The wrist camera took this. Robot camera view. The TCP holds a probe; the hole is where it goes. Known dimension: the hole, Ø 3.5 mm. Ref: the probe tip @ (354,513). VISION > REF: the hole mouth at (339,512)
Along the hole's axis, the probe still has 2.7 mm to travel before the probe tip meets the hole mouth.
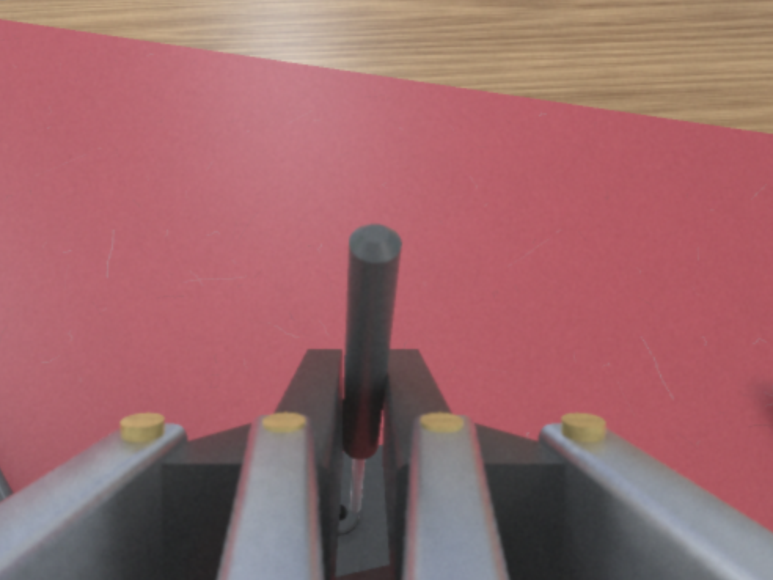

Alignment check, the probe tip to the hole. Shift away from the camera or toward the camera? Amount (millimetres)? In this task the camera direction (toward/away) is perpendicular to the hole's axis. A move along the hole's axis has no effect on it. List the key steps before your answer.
Lower end at (354,513), hole at (339,512)
Gap along the axis ≈ 2.7 mm
Pushed straight in, it lands at (354,519)
Its miss has a component of 7.7 px toward the camera
Scale that way ≈ 4.77 px/mm
Offset = 7.7 / 4.77 = 1.6 mm
=> 1.6 mm away
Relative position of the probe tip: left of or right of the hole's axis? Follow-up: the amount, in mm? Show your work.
Lower end at (354,513), hole at (339,512)
Gap along the axis ≈ 2.7 mm
Pushed straight in, it lands at (354,519)
Its miss has a component of 15.4 px right
Scale that way ≈ 4.91 px/mm
Offset = 15.4 / 4.91 = 3.1 mm
=> 3.1 mm right
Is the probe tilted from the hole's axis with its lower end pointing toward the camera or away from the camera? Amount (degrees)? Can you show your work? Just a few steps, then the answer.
If it were straight, the probe would be seen about 24° from end-on
It's seen about 23° from end-on
Its top leans 24 - 23 = 1° toward the camera, so its lower end points away from the camera
=> 1° away
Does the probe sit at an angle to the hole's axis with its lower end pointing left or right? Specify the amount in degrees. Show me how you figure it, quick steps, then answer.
Lower end at (354,513)
50 mm back along its center line: (365,376)
If it were straight, that would be at (352,369)
The difference has a component of 12.4 px right
At about 6.65 px/mm, that's 12.4 / 6.65 = 1.9 mm
Its top leans asin(1.9 / 50) = 2° that way, so its lower end points left
=> 2° left
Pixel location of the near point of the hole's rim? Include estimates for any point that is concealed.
(339,521)
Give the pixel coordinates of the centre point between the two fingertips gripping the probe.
(362,408)
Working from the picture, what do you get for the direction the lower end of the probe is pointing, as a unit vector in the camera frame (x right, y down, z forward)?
[-0.04, 0.68, 0.74]
